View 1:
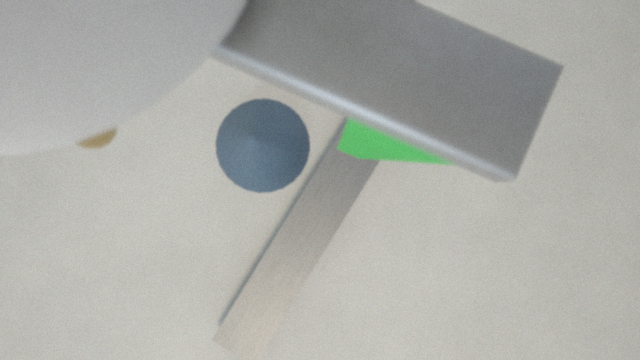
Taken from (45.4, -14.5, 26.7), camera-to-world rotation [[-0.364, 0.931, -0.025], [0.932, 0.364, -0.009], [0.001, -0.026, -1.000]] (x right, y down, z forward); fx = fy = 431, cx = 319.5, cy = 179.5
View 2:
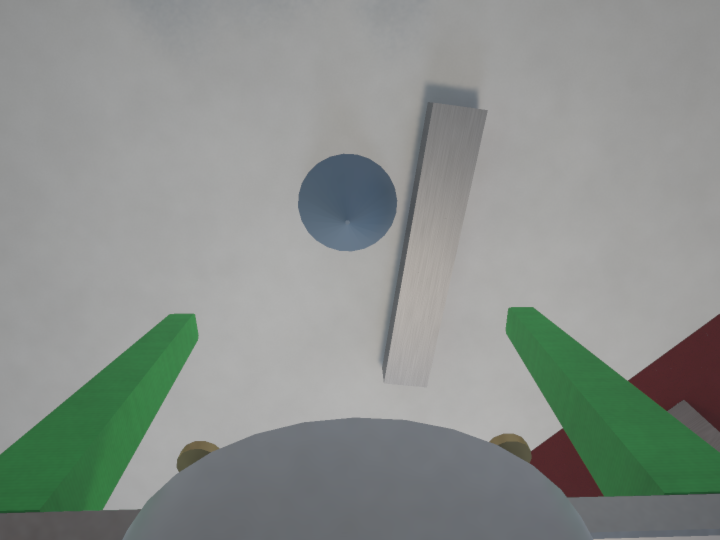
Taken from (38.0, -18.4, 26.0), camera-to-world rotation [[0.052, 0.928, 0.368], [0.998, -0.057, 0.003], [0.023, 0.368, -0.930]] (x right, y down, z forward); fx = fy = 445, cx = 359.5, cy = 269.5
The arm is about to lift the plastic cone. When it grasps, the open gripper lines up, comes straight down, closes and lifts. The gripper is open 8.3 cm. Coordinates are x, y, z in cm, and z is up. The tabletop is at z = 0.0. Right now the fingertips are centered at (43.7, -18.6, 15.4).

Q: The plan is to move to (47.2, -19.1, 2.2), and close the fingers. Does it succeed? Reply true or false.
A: false
